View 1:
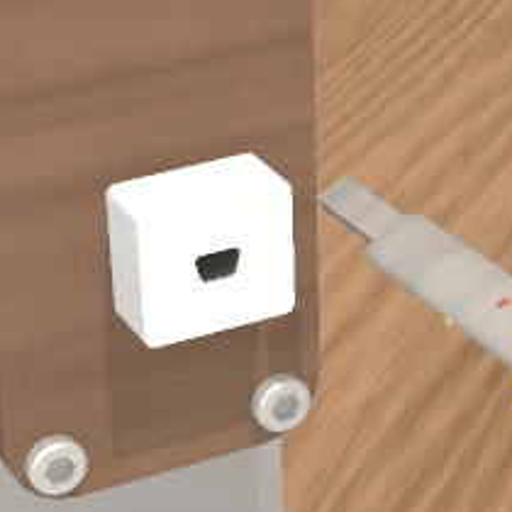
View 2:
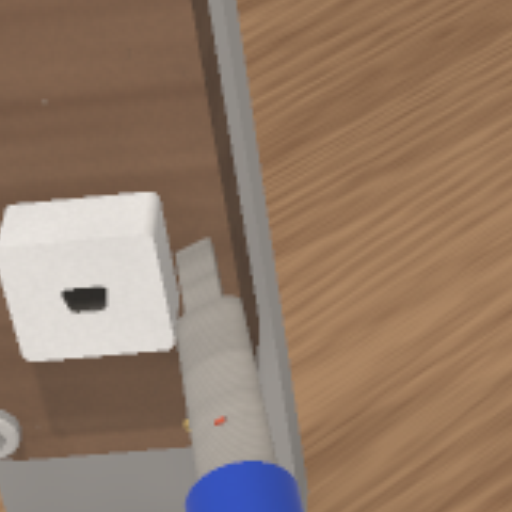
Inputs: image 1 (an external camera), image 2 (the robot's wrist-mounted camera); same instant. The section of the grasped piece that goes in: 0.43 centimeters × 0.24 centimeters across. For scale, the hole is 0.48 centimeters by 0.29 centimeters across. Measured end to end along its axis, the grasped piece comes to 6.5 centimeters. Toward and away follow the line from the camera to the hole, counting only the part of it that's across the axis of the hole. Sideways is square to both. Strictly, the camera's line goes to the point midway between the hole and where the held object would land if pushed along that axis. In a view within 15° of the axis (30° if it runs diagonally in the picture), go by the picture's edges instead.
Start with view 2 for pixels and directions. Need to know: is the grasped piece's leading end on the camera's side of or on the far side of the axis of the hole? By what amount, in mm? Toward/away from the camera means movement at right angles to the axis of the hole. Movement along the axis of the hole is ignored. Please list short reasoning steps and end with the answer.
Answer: View 2: tip at (196,252), hole at (86,300)
View 1: tip at (333,194), hole at (218,265)
Let g be the gap along the axis, d the offset away from view 2's camera, and s the offset to the right in view 2
s ≈ 11.1 mm
In view 2 it looks -7.3 mm out along the axis: 0.59 g + 0.81 d - 0.04 s = -7.3
In view 1 it looks -13.7 mm across the axis (down is positive): 0.82 d - 0.58 s = -13.7
Solving: g = 0.5 mm, d = -8.9 mm
Final answer: camera's side, 8.9 mm

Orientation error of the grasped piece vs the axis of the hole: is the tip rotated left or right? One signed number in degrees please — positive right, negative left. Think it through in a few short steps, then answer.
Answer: Tip at (196,252)
30 mm back along its center line: (232,450)
If it were straight, that would be at (179,433)
The difference has a component of 56.6 px right
At about 10.68 px/mm, that's 56.6 / 10.68 = 5.3 mm
Its back end leans asin(5.3 / 30) = 10° that way, so its tip points left
Final answer: -10

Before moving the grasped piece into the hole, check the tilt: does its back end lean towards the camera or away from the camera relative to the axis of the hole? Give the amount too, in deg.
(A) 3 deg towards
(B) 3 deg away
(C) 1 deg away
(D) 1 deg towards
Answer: B

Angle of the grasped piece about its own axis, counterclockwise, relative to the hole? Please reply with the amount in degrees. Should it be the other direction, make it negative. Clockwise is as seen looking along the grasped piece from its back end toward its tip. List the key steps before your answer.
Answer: Across its tip, its midline runs from (179,260) to (214,243)
Matched to the hole, that would run from (177,255) to (216,248)
So it's rolled about 19° counterclockwise
Final answer: 19
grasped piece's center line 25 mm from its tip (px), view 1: (487,303)
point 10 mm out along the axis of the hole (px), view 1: (259,305)
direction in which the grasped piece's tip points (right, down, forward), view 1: [-0.52, -0.49, 0.70]
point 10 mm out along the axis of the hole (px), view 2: (76,355)
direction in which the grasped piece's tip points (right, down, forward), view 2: [-0.15, -0.72, 0.68]
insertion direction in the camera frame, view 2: [0.02, -0.67, 0.74]
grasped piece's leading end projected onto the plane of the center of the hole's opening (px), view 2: (197,248)
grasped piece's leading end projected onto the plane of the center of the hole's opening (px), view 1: (329,191)
